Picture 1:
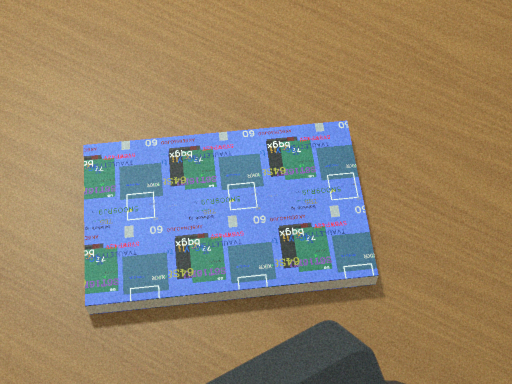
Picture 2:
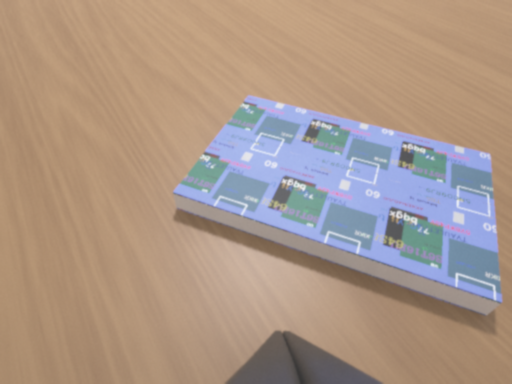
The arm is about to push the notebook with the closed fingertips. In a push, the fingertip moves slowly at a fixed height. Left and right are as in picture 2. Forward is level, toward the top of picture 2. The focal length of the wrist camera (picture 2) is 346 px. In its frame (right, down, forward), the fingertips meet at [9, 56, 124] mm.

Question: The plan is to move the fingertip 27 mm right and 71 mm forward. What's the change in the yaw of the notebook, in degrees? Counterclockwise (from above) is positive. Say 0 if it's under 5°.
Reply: 0

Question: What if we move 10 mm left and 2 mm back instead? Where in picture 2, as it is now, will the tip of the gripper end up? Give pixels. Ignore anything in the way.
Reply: [253, 355]
